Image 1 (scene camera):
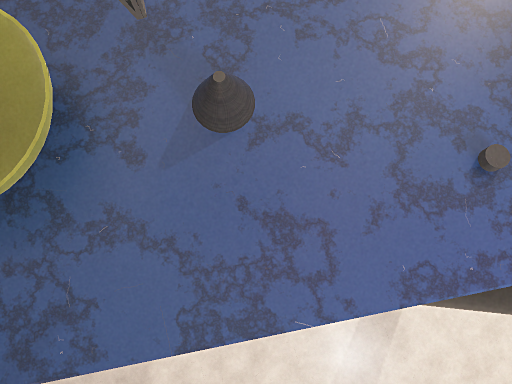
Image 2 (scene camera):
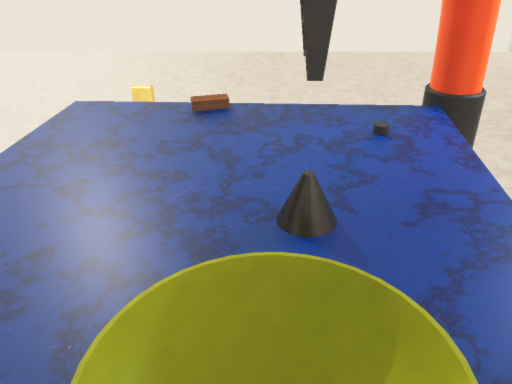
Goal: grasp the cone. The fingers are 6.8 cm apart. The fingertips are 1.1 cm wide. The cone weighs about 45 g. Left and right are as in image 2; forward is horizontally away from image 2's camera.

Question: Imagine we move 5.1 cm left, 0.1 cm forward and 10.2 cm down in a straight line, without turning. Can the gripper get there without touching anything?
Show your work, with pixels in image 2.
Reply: Path of the gripper's tip: (312, 66) to (250, 182)
Height above the table: 14.3 cm to 4.1 cm
Nothing is in the way.
Answer: Yes.
